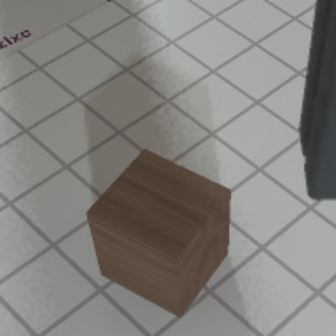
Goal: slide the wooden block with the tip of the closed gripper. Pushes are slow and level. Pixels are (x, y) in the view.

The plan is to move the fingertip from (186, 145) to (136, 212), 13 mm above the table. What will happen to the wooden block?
It slides, and turns counterclockwise by about 35° (seen from above).

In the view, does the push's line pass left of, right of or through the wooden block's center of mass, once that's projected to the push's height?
Left of it

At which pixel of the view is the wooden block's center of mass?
(162, 234)

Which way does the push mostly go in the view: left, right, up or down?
down
